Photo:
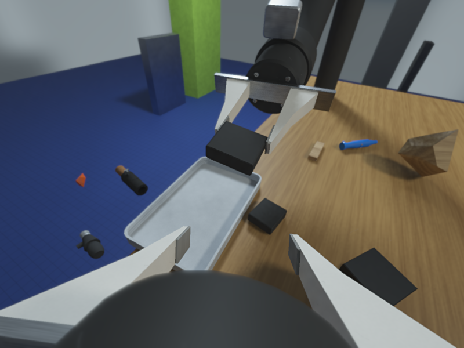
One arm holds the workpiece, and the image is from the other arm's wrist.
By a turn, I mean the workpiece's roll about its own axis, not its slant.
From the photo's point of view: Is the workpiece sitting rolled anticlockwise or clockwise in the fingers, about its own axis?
Clockwise
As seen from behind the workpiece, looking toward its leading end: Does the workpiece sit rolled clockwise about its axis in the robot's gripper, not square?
No
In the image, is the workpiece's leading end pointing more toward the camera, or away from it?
Toward
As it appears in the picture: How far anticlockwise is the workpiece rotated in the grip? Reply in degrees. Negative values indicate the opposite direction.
-8
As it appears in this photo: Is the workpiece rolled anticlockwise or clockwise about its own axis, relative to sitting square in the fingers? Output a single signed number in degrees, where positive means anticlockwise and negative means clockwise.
-8
